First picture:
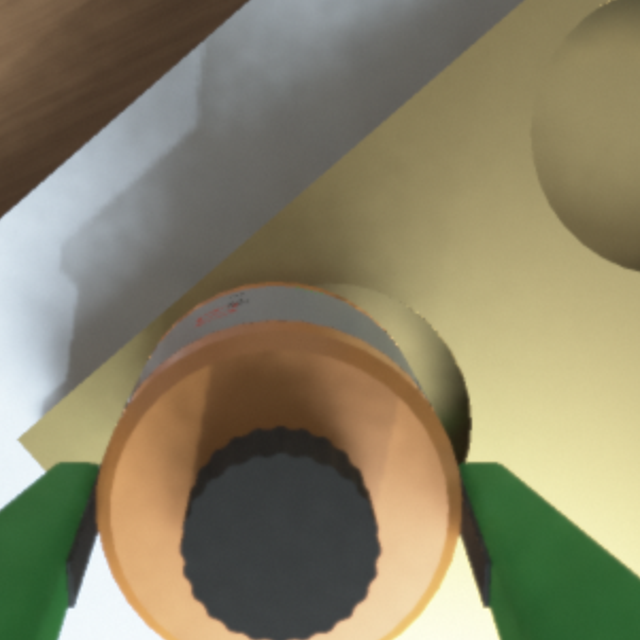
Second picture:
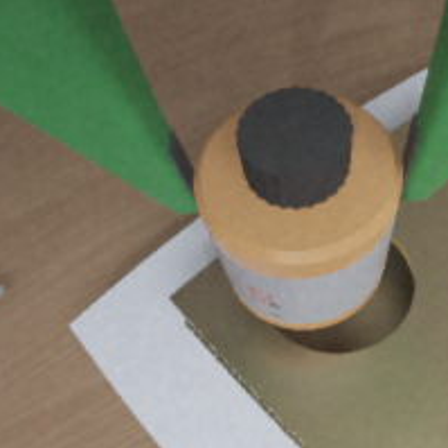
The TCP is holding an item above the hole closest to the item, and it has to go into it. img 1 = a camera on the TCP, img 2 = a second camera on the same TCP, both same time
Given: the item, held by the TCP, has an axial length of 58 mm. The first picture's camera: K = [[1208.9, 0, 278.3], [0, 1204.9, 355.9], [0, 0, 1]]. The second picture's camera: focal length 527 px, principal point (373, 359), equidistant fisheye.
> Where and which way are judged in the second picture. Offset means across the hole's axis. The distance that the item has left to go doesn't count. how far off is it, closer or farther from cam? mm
farther, 2 mm
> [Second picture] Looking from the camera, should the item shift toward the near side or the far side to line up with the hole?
Near side
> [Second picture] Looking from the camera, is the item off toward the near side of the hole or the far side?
Far side
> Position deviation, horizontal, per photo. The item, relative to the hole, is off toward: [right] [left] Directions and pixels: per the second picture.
Left
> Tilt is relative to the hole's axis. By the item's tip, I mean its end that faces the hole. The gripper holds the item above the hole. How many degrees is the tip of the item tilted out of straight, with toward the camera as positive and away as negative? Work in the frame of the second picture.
-7°
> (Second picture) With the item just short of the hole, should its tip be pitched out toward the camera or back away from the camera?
Out toward the camera
